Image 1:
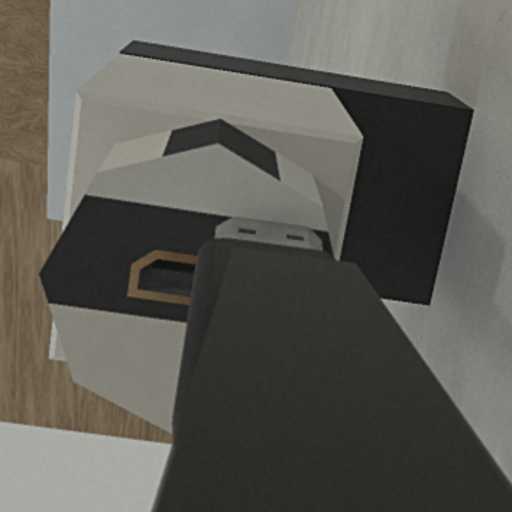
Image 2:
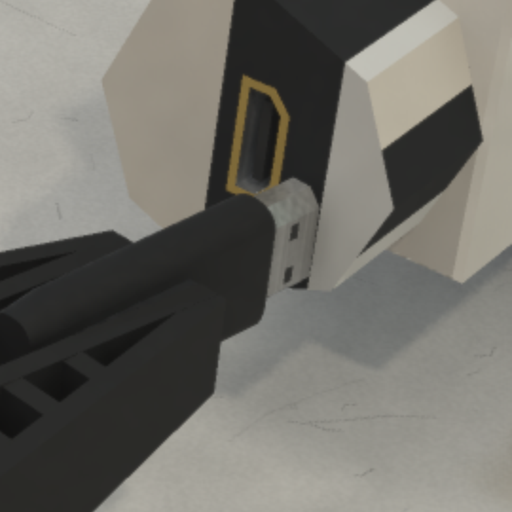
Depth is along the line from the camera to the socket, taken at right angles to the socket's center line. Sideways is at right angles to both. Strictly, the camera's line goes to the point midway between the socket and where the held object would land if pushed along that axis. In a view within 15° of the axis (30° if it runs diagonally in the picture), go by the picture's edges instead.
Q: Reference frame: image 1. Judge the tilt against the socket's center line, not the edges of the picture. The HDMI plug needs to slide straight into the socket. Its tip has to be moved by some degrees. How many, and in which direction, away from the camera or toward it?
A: 10 degrees, away from the camera.

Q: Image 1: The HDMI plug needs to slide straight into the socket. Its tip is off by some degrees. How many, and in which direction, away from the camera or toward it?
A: 10 degrees, toward the camera.

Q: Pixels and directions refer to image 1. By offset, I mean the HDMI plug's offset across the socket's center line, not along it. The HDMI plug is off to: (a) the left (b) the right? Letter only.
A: b

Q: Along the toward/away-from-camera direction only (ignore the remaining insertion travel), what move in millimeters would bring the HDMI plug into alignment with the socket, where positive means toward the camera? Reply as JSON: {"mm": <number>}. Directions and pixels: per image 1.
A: {"mm": -6.7}

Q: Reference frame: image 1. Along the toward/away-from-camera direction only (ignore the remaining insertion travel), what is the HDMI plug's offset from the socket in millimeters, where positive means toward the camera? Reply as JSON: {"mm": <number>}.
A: {"mm": 6.7}

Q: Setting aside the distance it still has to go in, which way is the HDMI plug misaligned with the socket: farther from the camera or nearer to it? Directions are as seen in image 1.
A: Nearer
